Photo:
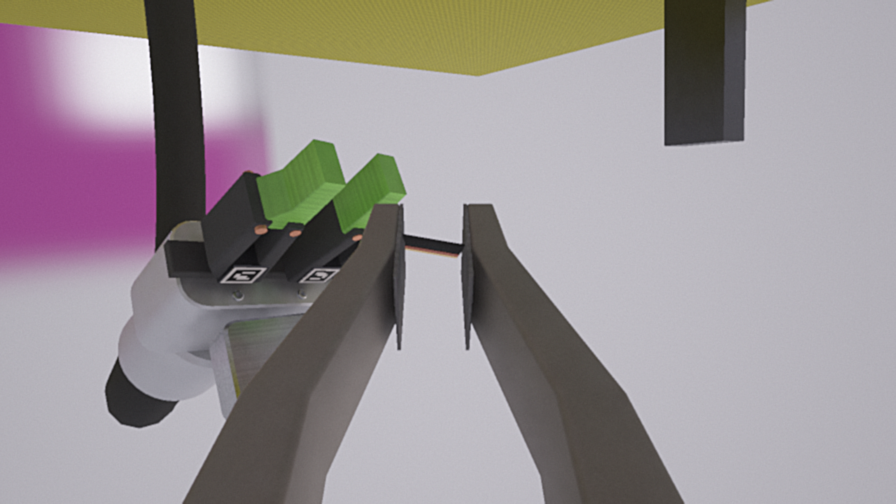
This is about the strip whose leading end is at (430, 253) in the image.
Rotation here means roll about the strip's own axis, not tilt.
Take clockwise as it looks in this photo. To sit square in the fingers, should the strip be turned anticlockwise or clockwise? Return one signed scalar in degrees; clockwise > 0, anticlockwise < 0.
-10
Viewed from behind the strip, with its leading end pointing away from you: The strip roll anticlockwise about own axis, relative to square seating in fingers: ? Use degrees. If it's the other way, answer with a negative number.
-10
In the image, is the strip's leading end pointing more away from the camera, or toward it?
Away
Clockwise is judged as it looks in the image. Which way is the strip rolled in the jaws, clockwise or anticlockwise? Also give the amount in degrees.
10 degrees clockwise
